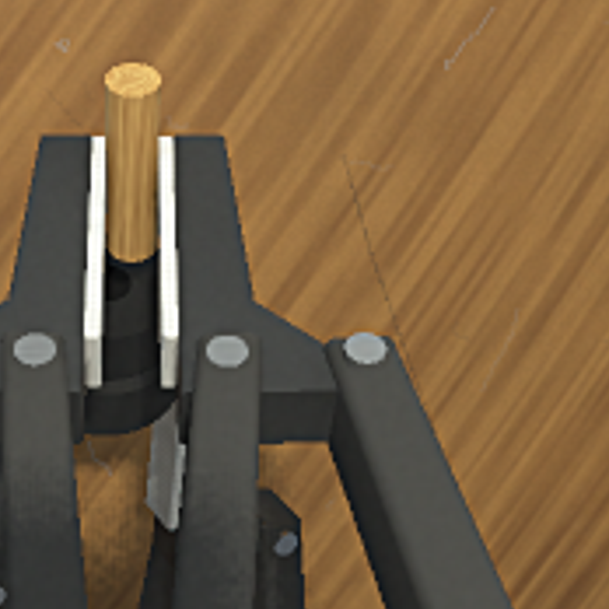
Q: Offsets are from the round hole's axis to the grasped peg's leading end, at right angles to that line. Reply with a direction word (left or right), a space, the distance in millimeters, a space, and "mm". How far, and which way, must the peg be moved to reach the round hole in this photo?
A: left 3.5 mm
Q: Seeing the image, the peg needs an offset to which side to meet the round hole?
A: The left
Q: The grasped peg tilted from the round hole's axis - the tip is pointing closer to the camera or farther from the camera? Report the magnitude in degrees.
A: closer, 2°
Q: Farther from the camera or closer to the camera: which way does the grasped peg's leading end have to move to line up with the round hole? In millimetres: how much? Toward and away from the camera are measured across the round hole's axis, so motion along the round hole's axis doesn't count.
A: farther, 2.8 mm
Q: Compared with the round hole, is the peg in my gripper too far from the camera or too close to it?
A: It's too close to the camera.
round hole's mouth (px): [106, 283]
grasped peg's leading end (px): [131, 244]
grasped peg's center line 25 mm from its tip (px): [132, 105]
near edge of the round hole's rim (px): [105, 301]
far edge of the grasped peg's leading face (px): [131, 227]
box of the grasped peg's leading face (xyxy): [106, 227, 156, 261]
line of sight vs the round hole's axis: 41°
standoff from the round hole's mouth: 11.6 mm
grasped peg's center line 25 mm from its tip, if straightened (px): [135, 110]
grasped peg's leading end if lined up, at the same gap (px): [107, 229]
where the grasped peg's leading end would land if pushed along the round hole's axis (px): [130, 297]
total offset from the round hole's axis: 4.5 mm
